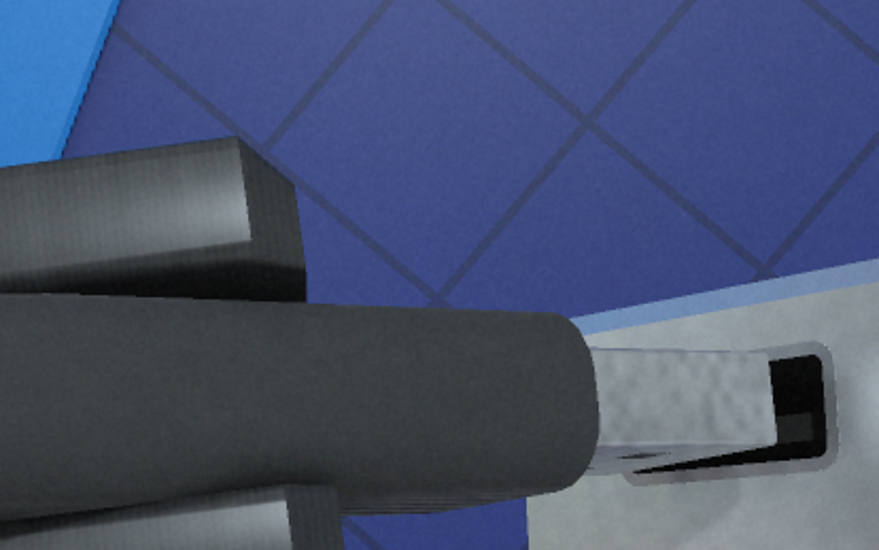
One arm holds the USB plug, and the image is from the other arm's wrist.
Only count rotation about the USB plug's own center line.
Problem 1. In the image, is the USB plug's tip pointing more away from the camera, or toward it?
away

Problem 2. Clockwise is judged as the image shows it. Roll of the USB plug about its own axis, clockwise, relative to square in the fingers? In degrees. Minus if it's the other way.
5.4

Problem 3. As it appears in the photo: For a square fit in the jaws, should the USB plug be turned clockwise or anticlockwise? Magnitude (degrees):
anticlockwise, 5.4°

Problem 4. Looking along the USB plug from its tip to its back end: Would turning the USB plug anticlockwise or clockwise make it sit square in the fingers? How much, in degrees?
clockwise, 5.4°

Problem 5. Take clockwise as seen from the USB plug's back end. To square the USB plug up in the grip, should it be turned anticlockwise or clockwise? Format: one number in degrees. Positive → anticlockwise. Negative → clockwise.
5.4
